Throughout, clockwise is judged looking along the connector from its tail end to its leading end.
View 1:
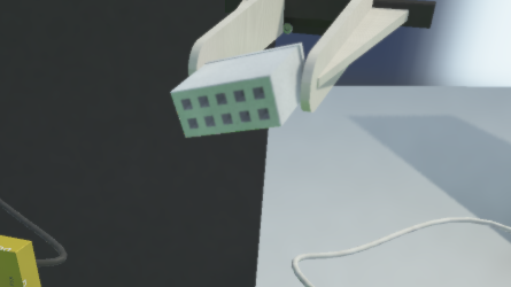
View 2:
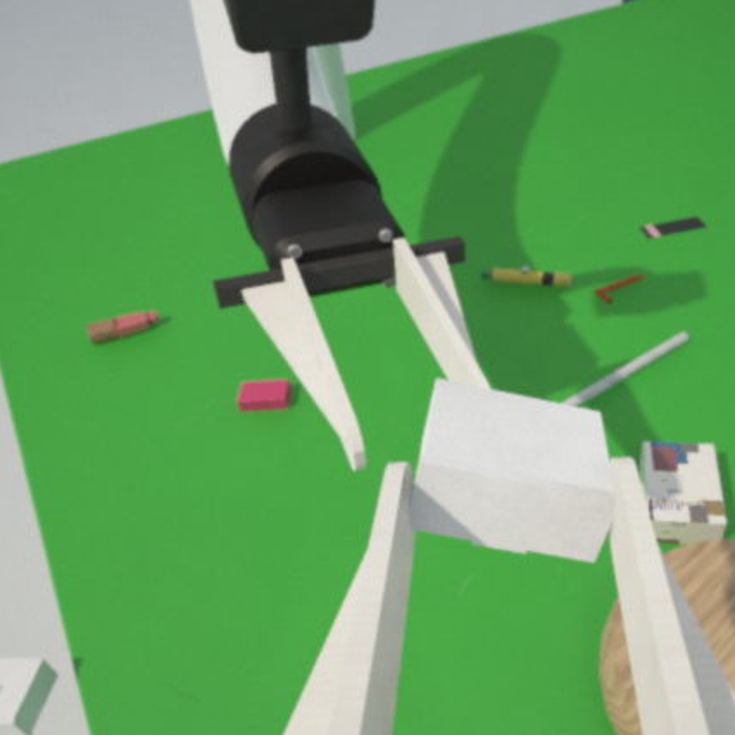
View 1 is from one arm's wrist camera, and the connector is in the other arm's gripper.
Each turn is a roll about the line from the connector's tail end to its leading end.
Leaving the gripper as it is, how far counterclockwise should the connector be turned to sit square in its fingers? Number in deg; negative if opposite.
15
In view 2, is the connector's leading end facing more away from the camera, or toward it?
away
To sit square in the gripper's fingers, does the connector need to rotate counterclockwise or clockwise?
counterclockwise
